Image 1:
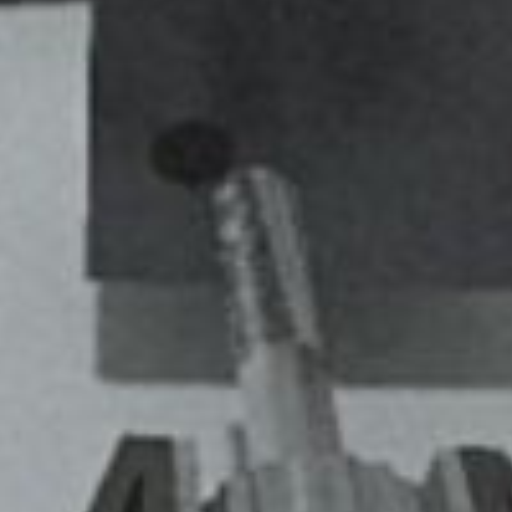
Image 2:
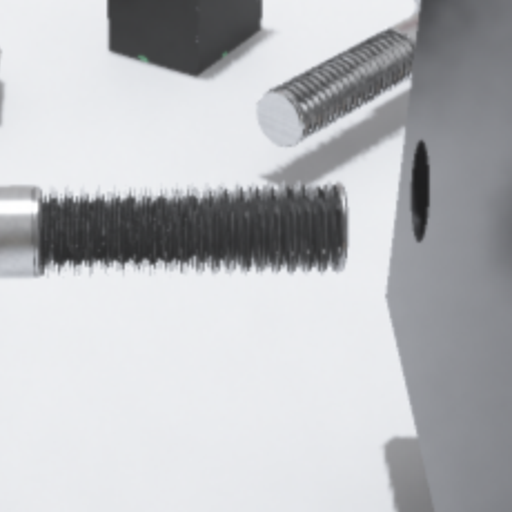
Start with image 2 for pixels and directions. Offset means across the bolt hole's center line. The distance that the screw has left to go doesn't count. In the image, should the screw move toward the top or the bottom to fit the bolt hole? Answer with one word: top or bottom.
top

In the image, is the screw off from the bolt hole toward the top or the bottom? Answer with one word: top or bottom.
bottom

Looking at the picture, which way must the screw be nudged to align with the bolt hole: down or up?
Up

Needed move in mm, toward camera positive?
-6 mm
